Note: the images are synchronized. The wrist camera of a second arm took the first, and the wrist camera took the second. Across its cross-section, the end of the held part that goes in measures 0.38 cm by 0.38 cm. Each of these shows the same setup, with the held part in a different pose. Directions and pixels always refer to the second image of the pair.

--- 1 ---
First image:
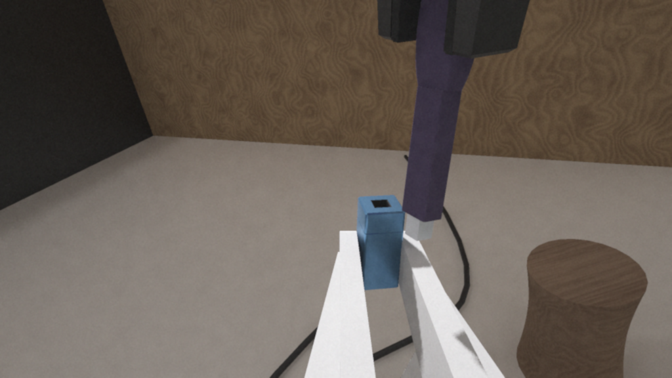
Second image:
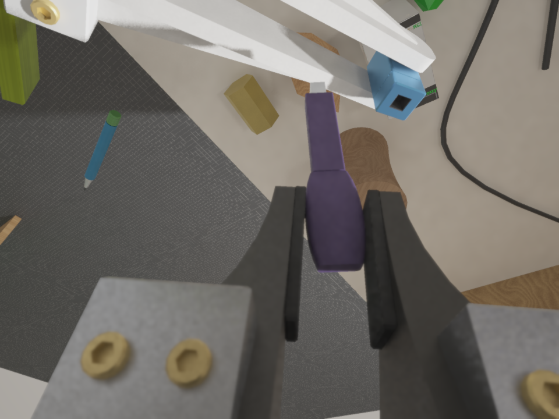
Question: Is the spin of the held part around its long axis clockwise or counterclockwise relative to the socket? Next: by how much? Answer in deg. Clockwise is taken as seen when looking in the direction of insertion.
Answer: Counterclockwise, 21°

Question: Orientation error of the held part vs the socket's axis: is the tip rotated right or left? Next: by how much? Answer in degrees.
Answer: Left, 2°

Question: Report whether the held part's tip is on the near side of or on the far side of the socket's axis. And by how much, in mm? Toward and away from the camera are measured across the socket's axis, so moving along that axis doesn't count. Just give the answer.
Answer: Near side, 16 mm
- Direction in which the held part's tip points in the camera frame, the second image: [-0.03, -0.86, 0.51]

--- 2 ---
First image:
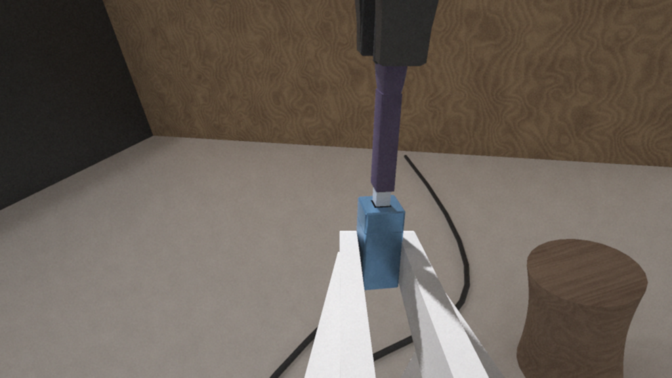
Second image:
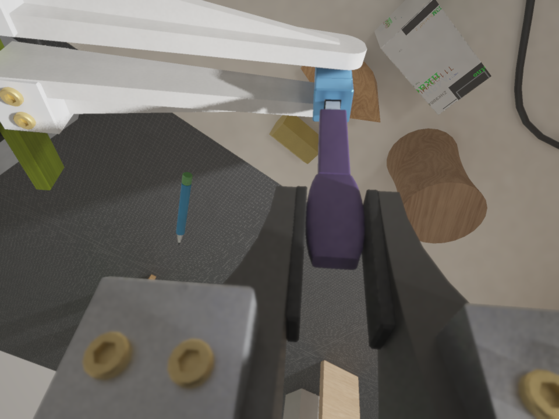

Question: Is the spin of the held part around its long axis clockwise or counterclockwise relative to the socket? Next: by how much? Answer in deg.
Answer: 0°

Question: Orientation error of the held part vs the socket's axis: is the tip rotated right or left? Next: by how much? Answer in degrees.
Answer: 0°

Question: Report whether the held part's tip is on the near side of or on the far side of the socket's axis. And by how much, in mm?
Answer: 0 mm
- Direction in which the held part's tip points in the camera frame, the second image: [0.09, -0.76, 0.64]
